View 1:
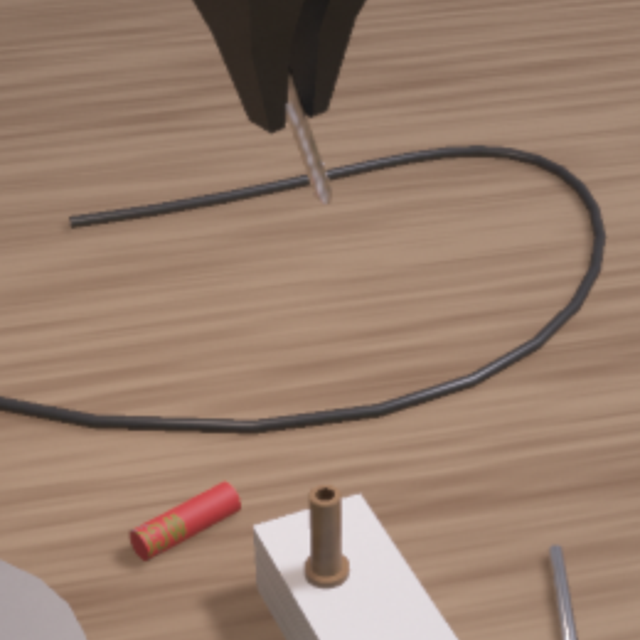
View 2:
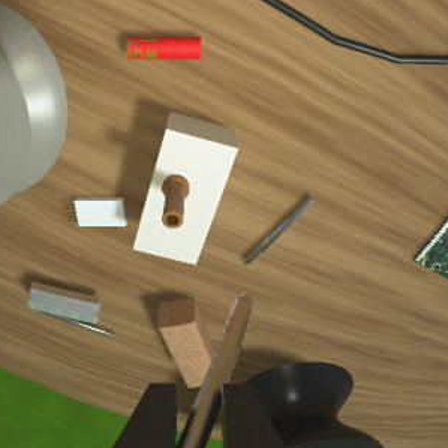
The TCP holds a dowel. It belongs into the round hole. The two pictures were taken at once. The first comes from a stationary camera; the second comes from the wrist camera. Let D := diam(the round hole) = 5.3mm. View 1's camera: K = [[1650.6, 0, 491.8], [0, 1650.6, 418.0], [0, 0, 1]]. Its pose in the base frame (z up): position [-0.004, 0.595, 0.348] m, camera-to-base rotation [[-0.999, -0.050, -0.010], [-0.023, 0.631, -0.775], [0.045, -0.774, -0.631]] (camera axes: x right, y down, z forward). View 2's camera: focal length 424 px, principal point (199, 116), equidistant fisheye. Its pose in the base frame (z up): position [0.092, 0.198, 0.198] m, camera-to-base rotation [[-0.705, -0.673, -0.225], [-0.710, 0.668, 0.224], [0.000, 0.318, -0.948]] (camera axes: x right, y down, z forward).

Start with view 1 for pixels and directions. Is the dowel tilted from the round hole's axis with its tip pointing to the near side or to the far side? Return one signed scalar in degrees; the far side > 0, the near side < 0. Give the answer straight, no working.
+12

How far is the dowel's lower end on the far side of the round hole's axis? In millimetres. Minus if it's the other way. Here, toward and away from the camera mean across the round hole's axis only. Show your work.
View 1: tip at (326, 201), round hole at (325, 494)
View 2: tip at (246, 296), round hole at (172, 220)
Let g be the gap along the axis, d the offset away from view 1's camera, and s the offset to the right in view 1
s ≈ 2.1 mm
In view 1 it looks 74.0 mm out along the axis: 0.74 g + 0.67 d = 74.0
In view 2 it looks 16.3 mm out along the axis: 0.54 g - 0.71 d + 0.45 s = 16.3
Solving: g = 70.8 mm, d = 32.2 mm
=> +32.2

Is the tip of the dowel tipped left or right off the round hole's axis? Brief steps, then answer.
Tip at (326, 201)
30 mm back along its center line: (295, 112)
If it were straight, that would be at (324, 94)
The difference has a component of 29.2 px left
At about 4.19 px/mm, that's 29.2 / 4.19 = 7.0 mm
Its rear end leans asin(7.0 / 30) = 13° that way, so its tip points right
=> right
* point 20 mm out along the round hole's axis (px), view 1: (323, 436)
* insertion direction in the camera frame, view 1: [-0.05, 0.77, 0.63]
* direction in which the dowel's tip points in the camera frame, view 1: [0.17, 0.61, 0.77]
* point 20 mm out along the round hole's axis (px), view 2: (169, 249)
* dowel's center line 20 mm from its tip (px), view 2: (224, 360)
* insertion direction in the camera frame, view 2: [0.00, -0.32, 0.95]
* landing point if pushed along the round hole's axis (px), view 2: (228, 167)
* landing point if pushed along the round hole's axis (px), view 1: (331, 417)

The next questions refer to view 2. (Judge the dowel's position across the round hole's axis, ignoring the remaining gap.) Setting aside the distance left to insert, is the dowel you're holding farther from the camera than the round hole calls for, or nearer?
Nearer

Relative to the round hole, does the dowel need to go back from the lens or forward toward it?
Back from the lens, 23.6 mm.
